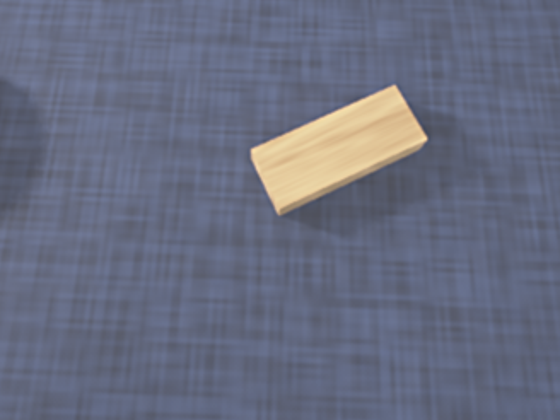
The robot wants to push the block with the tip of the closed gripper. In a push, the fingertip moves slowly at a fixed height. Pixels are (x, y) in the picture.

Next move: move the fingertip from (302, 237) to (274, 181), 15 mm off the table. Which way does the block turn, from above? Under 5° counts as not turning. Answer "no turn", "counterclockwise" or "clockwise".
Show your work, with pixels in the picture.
In the picture, it goes mostly up.
The center of mass is at (337, 149).
The push's line passes left of the center of mass.
Pushing up, left of the center of mass, turns it clockwise.
Answer: clockwise
